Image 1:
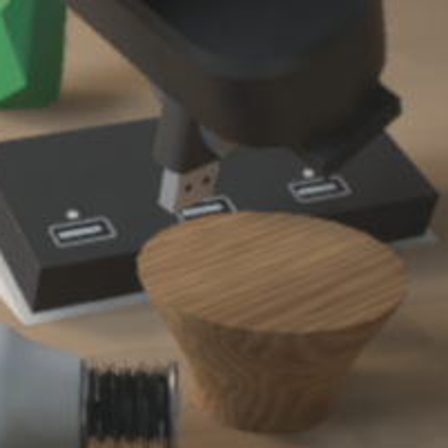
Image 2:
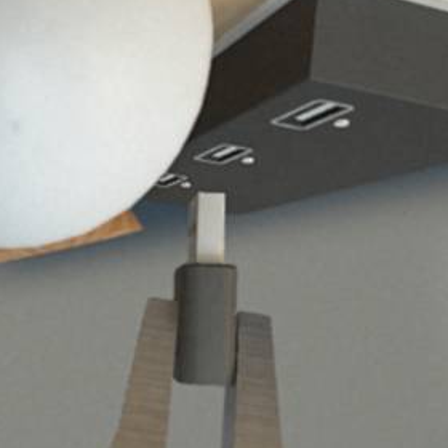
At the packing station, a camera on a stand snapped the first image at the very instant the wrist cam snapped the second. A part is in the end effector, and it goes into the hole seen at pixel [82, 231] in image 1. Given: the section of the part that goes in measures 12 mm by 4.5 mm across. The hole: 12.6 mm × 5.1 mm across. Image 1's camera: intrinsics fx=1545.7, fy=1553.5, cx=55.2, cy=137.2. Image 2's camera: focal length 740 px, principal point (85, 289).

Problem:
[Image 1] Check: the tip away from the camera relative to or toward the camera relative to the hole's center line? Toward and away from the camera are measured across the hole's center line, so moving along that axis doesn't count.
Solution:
away

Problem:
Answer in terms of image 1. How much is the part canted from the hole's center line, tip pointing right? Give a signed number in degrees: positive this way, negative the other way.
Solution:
+3

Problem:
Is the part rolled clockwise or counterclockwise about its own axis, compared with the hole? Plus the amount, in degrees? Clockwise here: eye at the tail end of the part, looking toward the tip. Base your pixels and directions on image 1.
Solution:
counterclockwise, 16°

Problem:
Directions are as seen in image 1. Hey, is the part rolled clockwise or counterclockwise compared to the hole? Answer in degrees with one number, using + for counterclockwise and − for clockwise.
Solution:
+16

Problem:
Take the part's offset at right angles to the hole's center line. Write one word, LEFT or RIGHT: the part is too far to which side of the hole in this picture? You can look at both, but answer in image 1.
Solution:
RIGHT

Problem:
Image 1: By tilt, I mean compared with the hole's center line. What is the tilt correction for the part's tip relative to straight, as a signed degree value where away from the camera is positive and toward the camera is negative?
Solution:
+4°

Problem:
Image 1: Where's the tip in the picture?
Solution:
(185, 200)

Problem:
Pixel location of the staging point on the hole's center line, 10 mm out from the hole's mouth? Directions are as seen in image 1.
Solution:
(88, 197)

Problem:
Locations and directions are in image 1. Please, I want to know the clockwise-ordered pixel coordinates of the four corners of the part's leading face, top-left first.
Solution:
(158, 203), (198, 186), (213, 196), (172, 214)

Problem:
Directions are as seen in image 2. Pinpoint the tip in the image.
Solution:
(206, 197)

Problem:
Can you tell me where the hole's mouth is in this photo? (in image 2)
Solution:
(310, 115)

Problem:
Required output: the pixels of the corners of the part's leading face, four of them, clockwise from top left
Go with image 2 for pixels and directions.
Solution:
(197, 191), (225, 192), (214, 203), (189, 202)

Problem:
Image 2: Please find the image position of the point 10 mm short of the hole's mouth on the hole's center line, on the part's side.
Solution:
(303, 181)

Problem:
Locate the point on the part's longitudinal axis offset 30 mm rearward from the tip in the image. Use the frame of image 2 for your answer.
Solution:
(200, 371)

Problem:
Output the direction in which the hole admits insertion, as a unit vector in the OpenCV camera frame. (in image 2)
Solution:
[0.11, -0.99, 0.05]

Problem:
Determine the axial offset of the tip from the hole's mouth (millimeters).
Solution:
10.8 mm

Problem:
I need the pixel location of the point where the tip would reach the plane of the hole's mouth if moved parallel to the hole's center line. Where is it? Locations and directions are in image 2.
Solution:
(212, 136)

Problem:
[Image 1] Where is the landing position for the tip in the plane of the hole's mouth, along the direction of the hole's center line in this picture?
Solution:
(176, 237)

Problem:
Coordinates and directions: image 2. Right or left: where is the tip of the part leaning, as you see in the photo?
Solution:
left

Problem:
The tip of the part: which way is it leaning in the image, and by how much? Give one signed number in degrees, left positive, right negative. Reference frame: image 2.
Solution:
4°
